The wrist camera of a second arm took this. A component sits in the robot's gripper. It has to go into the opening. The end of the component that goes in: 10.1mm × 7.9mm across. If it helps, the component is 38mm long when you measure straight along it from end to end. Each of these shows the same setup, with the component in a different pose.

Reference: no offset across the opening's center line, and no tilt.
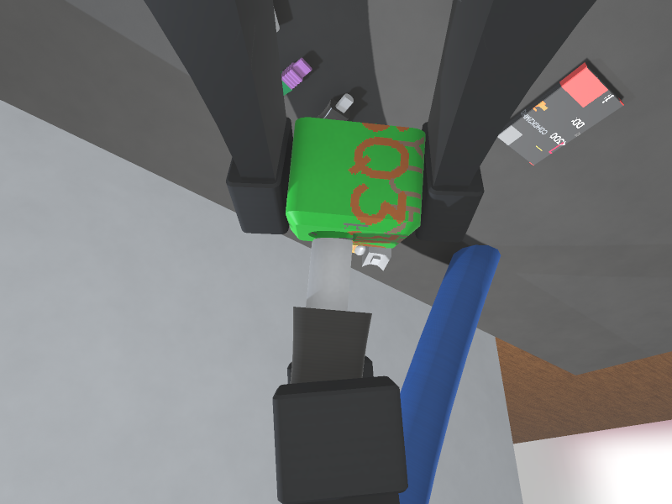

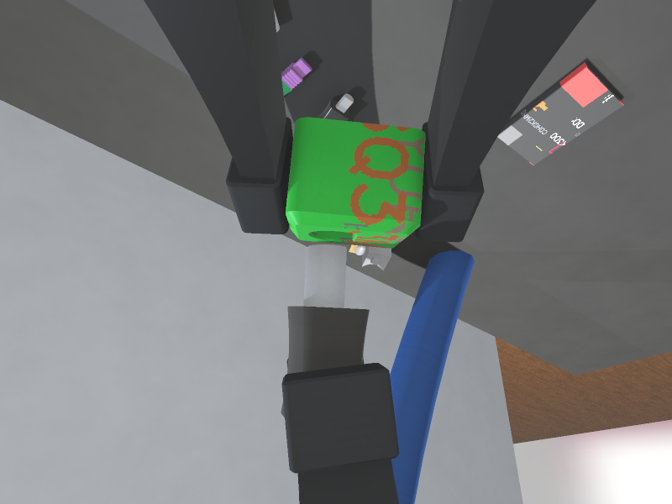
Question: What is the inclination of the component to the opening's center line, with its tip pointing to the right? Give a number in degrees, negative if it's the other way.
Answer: -2
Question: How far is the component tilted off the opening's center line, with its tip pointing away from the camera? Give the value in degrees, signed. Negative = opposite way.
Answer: 0

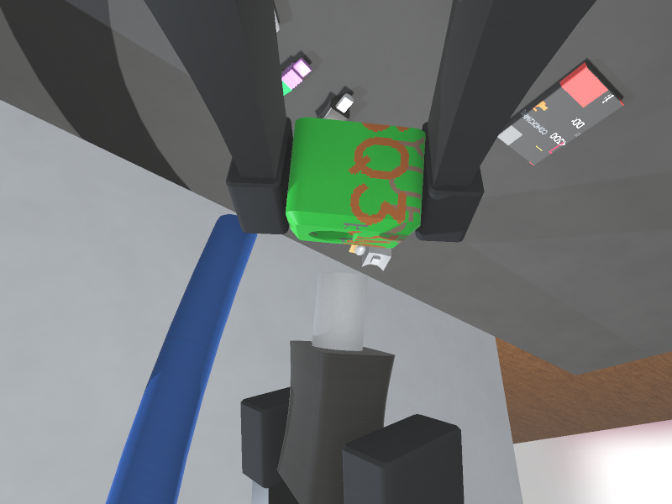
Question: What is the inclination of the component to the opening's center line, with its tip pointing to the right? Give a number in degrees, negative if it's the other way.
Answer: 0
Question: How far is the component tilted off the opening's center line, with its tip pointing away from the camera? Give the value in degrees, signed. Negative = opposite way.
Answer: 0

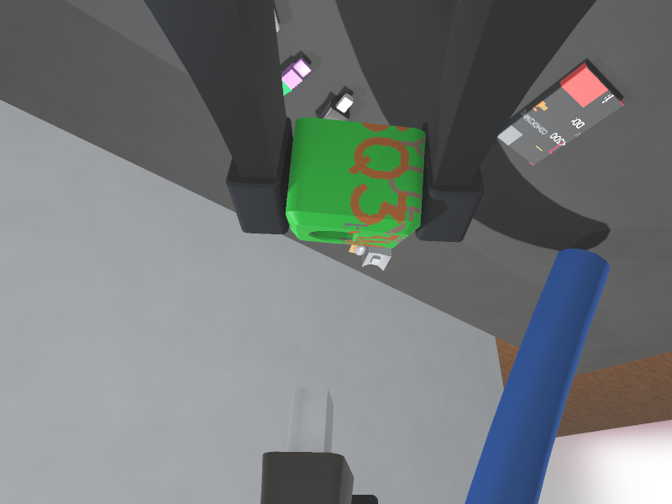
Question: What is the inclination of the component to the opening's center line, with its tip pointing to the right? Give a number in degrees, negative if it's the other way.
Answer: -1
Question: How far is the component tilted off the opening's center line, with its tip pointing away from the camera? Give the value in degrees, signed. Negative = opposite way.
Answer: 32

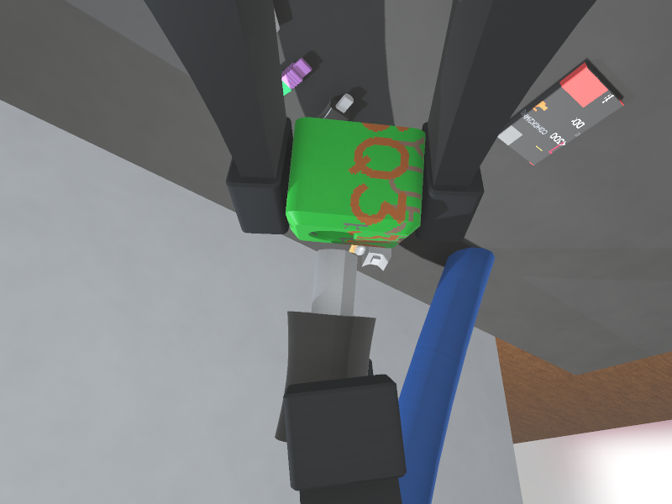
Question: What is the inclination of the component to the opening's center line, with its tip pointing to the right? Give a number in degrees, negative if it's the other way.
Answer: 0
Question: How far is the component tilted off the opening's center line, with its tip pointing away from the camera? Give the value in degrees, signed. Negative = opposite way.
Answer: 0

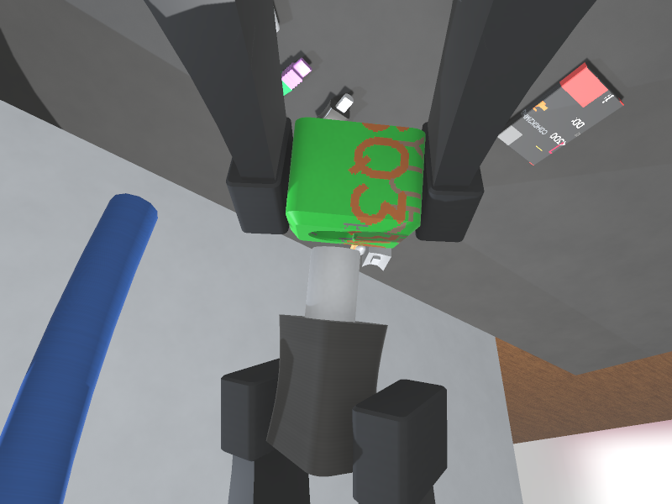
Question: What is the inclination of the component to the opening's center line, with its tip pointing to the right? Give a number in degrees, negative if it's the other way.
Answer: 0
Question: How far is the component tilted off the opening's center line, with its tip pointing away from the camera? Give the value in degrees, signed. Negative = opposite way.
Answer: 0

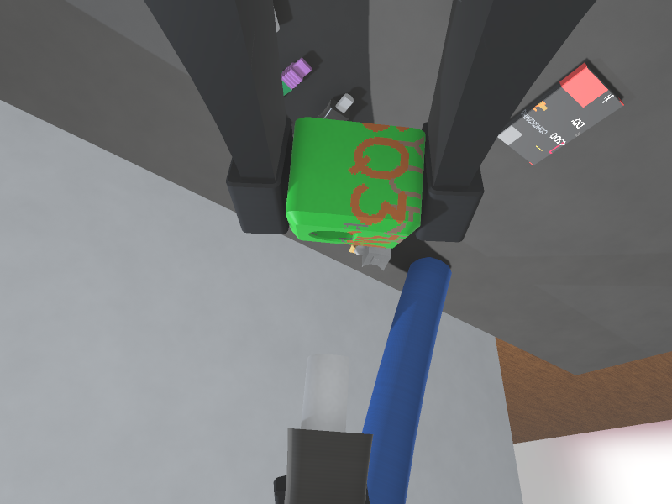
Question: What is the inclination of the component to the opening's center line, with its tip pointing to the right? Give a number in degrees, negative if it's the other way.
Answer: -1
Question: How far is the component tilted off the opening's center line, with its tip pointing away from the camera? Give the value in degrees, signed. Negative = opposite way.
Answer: 15

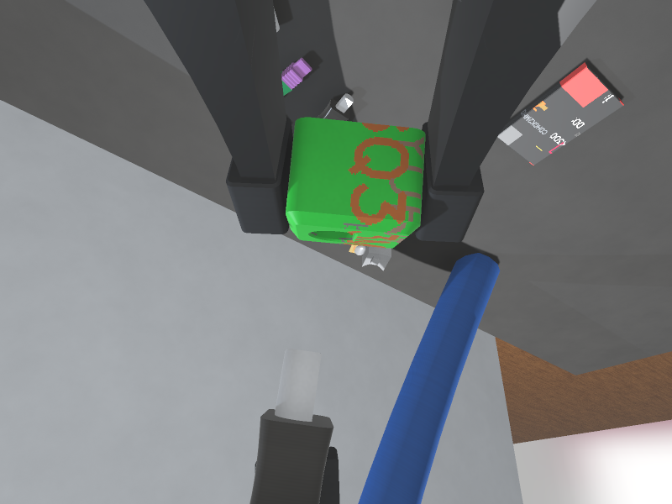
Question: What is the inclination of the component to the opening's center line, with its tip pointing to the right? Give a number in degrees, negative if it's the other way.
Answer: 3
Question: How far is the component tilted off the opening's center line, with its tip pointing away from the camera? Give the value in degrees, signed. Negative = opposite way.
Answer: 8
